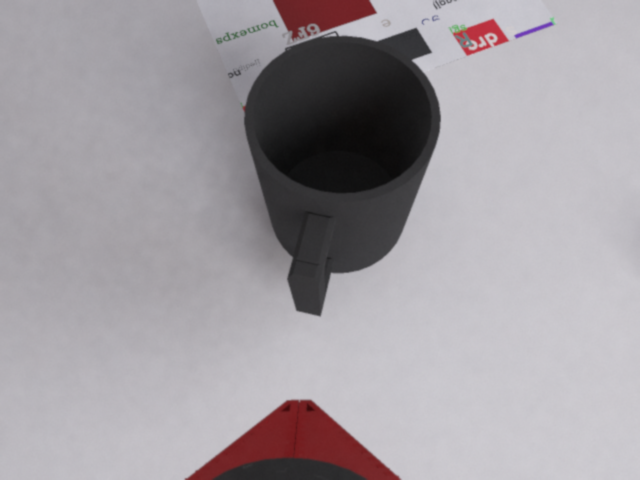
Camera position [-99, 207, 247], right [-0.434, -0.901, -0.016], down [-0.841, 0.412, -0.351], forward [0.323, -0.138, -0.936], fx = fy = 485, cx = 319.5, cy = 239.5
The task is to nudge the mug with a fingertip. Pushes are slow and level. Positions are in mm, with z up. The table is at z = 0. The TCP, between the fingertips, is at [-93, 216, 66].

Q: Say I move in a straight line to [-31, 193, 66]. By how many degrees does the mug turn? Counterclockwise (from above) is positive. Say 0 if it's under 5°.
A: -8

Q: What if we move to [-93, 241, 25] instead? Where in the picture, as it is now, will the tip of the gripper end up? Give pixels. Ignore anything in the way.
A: [251, 444]

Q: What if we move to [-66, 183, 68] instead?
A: [348, 307]
